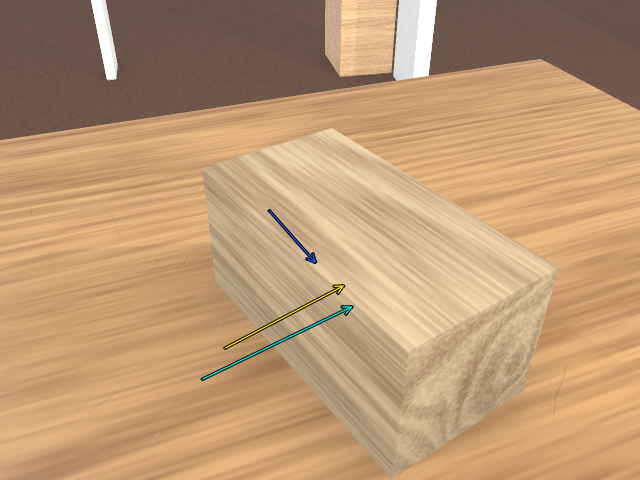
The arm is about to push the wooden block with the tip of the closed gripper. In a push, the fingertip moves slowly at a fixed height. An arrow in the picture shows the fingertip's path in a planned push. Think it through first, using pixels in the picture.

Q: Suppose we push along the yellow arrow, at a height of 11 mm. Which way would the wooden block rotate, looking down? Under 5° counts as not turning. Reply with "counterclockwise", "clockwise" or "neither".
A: Center of mass: (357, 276)
Path: (224, 348) to (343, 286)
Looking along the push, its line passes 15 mm left of the center of mass.
Pushing on the left turns it clockwise.
Answer: clockwise
